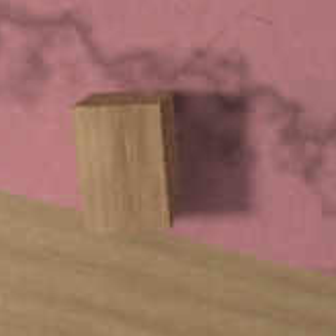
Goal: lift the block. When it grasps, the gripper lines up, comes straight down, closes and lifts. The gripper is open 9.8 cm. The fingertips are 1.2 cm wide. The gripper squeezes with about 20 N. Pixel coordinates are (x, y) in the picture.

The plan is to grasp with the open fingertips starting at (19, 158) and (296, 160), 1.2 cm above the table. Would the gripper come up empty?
No
